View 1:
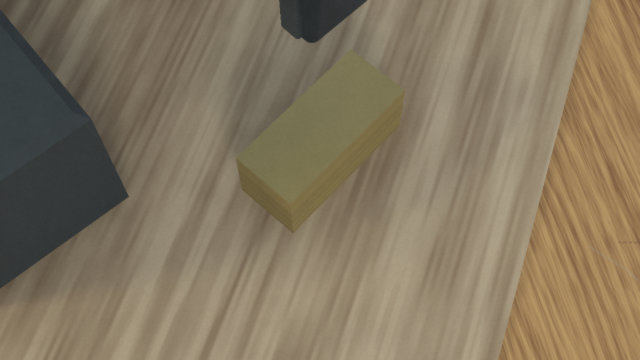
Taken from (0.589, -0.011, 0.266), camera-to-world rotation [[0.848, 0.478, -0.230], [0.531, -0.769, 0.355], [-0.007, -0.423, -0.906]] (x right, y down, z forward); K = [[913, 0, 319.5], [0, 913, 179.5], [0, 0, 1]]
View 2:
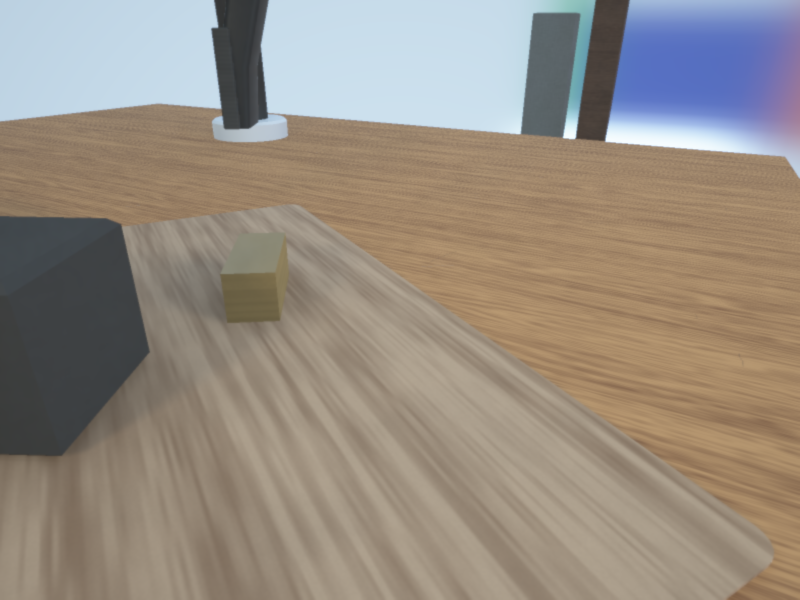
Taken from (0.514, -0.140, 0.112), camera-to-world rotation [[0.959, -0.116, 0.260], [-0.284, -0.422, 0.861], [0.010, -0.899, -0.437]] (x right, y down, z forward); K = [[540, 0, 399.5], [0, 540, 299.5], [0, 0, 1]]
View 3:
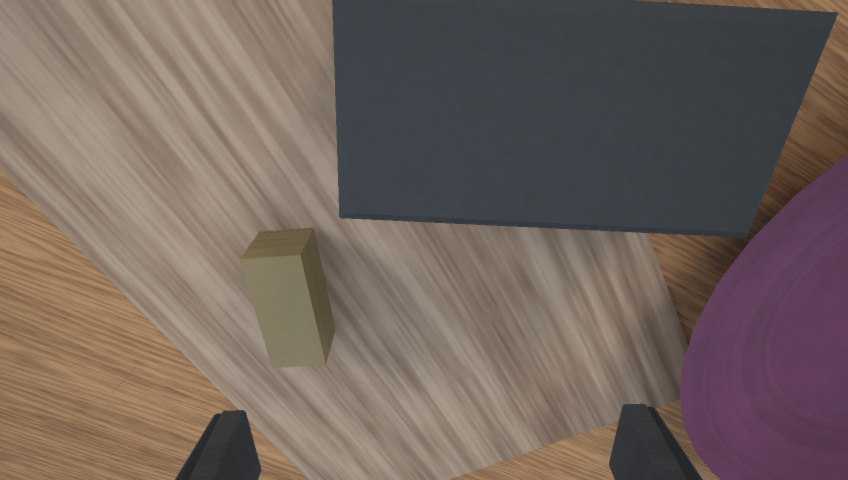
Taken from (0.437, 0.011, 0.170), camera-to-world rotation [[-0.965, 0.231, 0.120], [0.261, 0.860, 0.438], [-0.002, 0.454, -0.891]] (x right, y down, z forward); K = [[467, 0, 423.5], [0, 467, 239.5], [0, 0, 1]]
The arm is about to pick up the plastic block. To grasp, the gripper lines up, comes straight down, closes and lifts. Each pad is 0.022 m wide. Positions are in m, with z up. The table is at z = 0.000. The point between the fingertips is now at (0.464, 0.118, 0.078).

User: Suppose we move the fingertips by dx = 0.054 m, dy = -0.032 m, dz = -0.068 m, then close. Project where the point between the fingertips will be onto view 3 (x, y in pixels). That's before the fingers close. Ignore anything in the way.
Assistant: (278, 265)

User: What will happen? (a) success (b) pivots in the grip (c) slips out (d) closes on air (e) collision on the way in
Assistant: a
